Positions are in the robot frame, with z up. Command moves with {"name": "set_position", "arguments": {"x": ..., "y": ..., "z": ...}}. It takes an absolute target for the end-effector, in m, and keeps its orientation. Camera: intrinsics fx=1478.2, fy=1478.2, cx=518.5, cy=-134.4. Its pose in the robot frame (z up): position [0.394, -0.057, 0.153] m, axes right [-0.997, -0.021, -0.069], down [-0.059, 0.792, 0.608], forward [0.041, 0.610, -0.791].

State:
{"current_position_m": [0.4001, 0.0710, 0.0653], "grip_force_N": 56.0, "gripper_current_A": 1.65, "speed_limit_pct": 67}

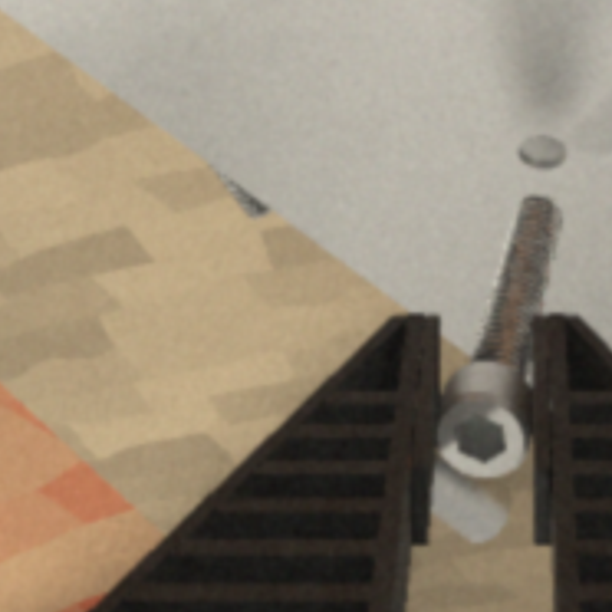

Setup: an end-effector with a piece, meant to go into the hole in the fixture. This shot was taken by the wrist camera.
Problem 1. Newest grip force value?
56.0 N
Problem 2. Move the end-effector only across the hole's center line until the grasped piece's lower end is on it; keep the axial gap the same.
{"name": "set_position", "arguments": {"x": 0.4002, "y": 0.0698, "z": 0.0653}}
